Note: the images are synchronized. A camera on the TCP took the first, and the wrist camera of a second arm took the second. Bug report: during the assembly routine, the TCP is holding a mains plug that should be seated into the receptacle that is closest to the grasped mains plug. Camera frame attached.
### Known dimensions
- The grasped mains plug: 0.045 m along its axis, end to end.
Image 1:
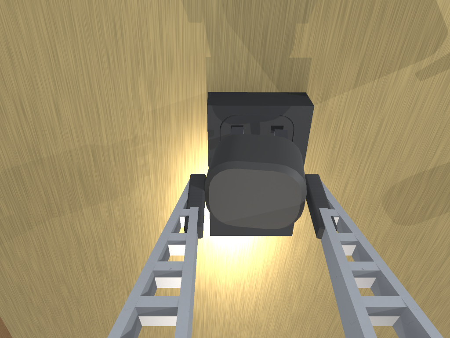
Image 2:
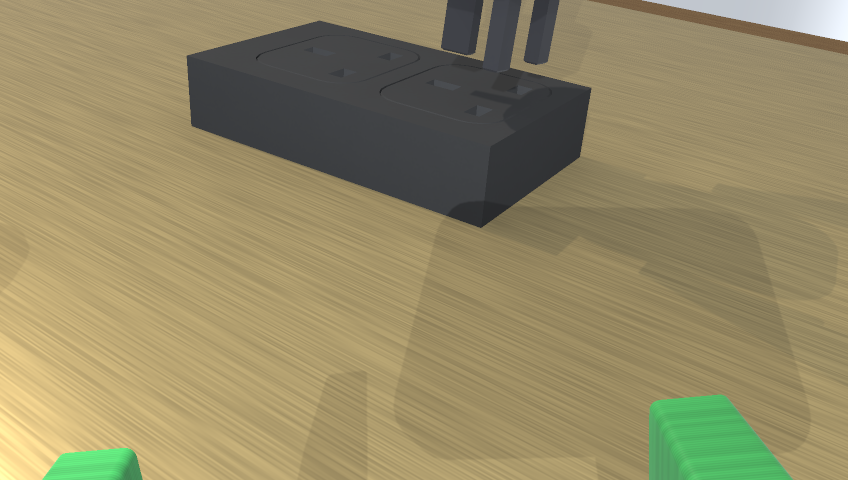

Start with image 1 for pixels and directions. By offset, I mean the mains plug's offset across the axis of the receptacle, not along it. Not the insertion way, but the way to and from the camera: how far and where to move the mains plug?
3 mm farther from the camera
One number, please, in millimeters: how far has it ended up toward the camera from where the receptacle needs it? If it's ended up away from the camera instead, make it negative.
+3 mm
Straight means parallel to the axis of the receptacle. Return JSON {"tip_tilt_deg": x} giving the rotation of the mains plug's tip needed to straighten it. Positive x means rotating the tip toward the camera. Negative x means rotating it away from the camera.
{"tip_tilt_deg": 2}
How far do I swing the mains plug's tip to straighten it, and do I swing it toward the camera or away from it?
2°, toward the camera
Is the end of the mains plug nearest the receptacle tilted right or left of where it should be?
right
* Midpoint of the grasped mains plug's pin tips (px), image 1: (257, 147)
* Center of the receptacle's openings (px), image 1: (255, 144)
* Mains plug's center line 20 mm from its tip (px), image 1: (256, 167)
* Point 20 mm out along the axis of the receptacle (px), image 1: (259, 163)
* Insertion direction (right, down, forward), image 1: [-0.01, -0.55, 0.84]
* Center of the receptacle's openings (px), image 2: (467, 91)
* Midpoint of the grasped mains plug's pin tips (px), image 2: (483, 58)
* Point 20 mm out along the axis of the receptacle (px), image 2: (475, 13)
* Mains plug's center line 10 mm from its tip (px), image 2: (489, 18)
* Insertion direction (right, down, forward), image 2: [-0.07, 0.88, 0.48]
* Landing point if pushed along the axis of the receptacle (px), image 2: (479, 94)
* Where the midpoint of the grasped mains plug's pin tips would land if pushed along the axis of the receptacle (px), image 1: (256, 138)
